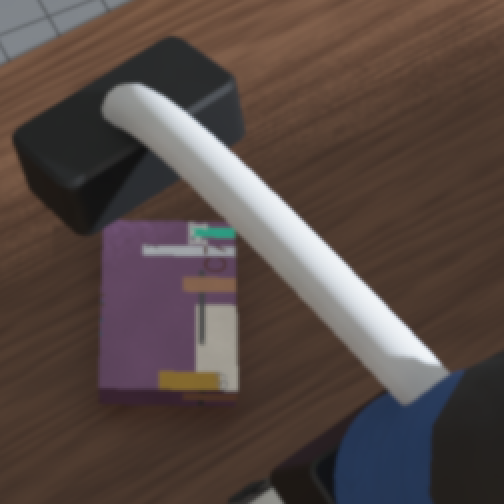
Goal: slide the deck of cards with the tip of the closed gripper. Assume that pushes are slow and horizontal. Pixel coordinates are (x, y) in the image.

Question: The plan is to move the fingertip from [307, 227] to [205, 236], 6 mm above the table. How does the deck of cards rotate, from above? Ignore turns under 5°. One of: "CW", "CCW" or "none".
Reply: CCW
